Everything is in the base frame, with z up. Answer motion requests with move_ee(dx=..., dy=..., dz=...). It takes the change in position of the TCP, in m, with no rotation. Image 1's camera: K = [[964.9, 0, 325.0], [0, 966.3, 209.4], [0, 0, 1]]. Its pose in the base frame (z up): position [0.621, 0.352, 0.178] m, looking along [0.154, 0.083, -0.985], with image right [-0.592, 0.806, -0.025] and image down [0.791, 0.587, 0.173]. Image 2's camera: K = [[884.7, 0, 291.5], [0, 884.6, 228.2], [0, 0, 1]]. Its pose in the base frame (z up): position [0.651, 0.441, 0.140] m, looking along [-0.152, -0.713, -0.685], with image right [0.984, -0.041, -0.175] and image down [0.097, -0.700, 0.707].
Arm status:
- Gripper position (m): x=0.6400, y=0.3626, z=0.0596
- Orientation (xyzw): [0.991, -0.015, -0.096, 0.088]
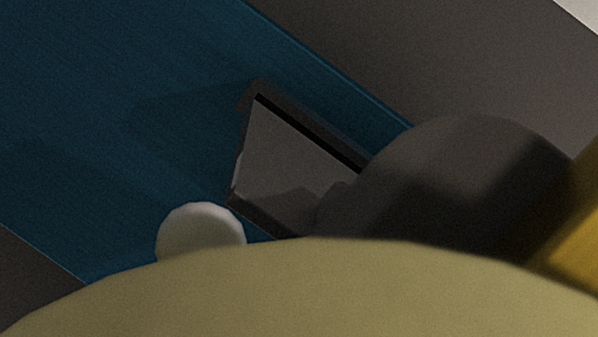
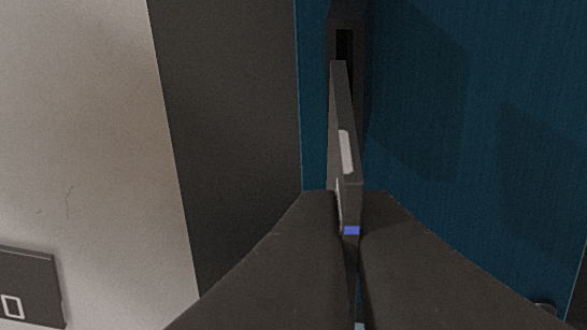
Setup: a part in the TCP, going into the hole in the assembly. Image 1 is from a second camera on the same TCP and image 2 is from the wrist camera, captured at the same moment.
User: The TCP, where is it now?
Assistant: x=0.6400, y=0.3626, z=0.0596
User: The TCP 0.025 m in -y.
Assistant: move_ee(dx=0.0000, dy=-0.0250, dz=0.0000)
